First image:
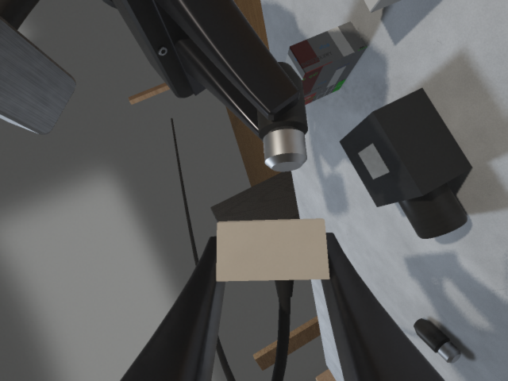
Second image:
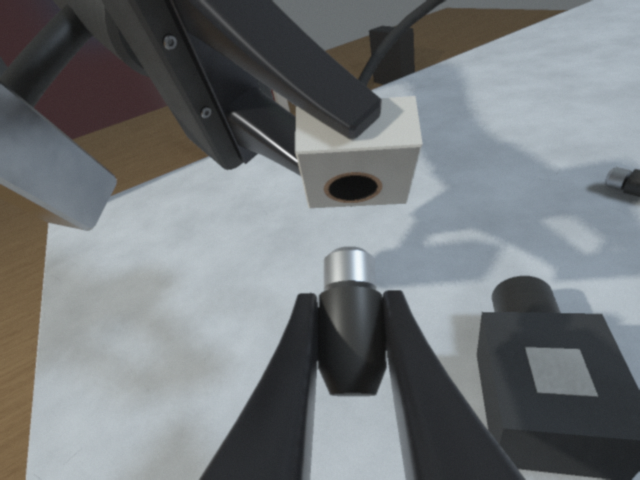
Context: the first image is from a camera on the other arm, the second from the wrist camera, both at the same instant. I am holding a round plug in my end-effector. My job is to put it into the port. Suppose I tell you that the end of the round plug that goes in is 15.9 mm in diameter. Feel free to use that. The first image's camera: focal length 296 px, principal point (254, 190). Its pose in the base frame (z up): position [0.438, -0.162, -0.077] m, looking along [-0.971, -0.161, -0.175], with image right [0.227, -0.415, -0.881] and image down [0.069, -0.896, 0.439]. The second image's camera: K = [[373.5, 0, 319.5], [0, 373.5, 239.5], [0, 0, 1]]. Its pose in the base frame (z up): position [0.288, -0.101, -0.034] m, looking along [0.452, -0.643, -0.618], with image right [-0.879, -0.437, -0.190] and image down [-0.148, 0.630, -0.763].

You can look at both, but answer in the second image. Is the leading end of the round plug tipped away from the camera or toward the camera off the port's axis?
away
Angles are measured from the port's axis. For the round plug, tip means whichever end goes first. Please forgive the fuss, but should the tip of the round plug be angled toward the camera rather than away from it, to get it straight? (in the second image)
Yes
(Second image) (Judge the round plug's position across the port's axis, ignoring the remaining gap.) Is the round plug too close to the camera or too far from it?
Too far
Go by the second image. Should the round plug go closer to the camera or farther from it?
Closer
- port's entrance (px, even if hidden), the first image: (281, 226)
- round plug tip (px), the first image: (286, 166)
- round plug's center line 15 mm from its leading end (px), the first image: (283, 130)
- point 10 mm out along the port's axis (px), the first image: (280, 199)
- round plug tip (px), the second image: (348, 253)
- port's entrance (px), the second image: (352, 188)
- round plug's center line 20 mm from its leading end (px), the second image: (350, 316)
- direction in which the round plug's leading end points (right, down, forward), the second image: [0.01, -0.90, 0.44]
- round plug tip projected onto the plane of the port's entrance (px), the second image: (346, 193)
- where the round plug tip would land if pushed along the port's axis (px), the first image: (289, 225)
